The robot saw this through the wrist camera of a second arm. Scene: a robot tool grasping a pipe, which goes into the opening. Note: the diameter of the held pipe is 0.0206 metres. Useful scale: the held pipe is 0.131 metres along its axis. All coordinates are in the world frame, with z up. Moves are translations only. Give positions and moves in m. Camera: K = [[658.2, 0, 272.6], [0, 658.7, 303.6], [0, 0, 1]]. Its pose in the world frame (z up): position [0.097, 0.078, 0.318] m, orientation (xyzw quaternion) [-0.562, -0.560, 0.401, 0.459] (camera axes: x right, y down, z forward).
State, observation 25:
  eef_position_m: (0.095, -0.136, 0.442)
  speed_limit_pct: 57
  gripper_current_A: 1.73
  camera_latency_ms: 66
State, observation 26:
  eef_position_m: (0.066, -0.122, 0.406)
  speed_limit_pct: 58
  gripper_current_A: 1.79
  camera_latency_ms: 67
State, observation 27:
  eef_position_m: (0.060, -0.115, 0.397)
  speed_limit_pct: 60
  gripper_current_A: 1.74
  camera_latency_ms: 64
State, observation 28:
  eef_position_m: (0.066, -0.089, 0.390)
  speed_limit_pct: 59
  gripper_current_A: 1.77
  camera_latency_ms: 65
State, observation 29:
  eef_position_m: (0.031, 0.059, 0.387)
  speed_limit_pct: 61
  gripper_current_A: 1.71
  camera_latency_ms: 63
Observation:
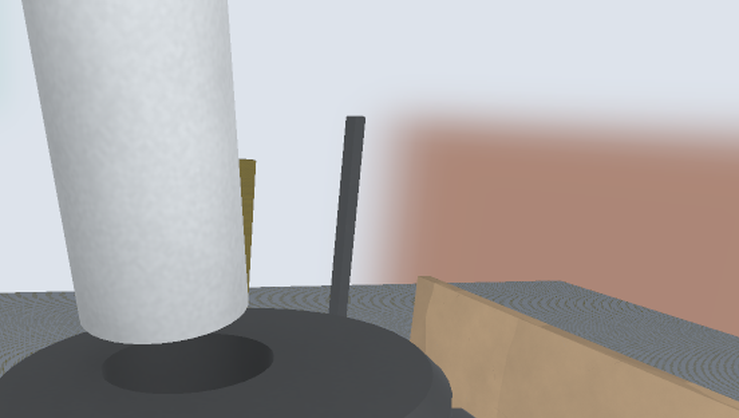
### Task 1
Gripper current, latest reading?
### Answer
1.71 A
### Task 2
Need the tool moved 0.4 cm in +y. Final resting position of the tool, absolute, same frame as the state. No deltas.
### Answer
(0.031, 0.063, 0.387)
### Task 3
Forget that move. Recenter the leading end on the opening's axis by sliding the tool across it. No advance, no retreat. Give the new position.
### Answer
(0.033, 0.062, 0.387)
